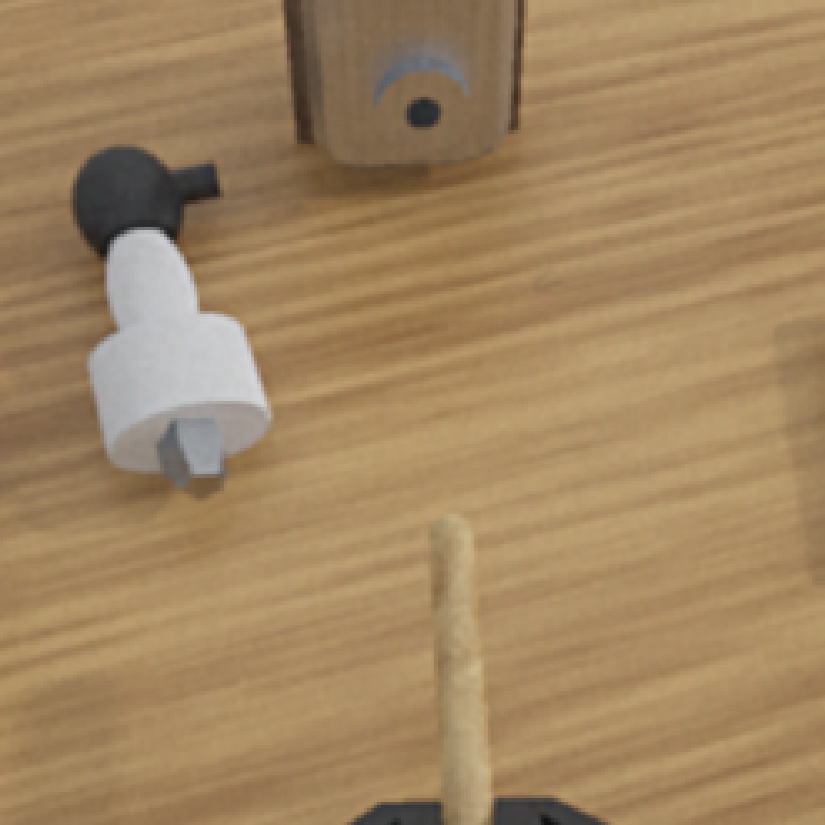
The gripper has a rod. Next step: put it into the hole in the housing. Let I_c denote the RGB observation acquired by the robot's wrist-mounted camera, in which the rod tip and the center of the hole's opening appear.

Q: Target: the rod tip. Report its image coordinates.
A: (449, 518)
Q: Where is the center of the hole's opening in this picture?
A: (423, 113)
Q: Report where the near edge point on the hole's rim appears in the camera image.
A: (421, 97)
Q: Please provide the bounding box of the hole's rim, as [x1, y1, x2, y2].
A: [405, 97, 441, 129]
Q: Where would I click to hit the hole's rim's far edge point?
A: (425, 128)
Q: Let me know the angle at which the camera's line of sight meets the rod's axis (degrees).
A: 54 degrees
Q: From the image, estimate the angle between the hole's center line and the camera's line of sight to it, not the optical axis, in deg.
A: 36 degrees
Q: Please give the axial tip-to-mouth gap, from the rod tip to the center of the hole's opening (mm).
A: 66.8 mm
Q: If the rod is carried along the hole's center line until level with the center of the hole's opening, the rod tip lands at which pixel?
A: (403, 90)
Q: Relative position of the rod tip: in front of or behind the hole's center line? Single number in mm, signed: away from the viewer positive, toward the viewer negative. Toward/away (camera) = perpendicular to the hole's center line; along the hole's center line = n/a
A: -3.6
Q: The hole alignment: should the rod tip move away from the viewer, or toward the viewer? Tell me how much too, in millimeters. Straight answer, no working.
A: Away, 3.6 mm
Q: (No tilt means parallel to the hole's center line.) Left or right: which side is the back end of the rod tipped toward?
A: Left
